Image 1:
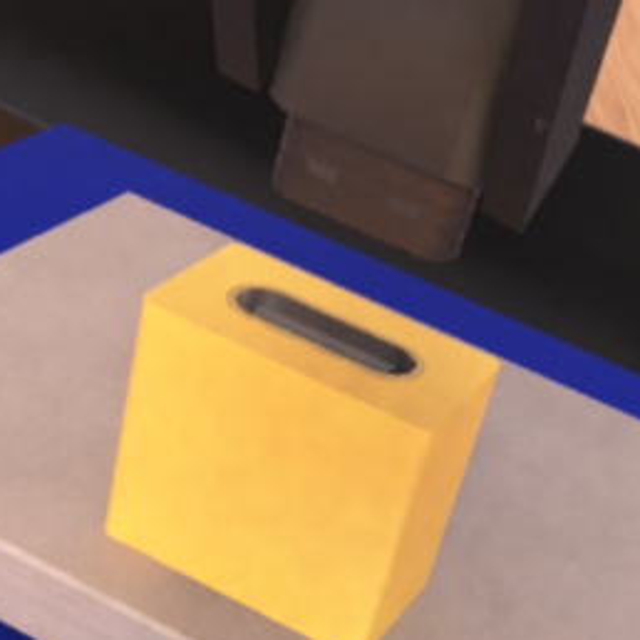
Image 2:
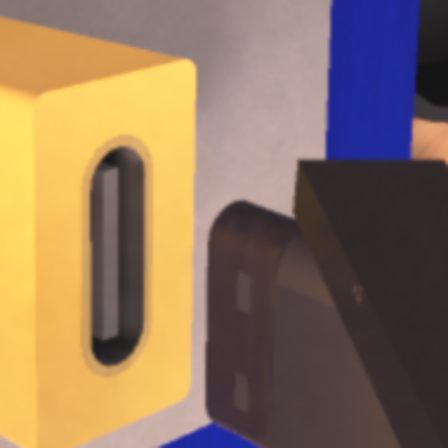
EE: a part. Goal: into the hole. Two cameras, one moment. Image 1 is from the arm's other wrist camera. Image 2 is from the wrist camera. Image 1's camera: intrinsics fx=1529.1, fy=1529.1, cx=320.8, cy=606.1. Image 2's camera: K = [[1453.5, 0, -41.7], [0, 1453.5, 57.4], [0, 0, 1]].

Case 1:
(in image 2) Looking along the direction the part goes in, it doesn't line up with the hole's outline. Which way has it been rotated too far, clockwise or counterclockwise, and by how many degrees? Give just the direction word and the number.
counterclockwise 2.8

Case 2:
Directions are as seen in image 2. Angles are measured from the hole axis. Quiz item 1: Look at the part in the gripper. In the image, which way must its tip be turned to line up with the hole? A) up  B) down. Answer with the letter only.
B

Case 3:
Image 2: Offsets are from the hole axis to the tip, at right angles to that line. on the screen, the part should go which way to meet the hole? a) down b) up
b
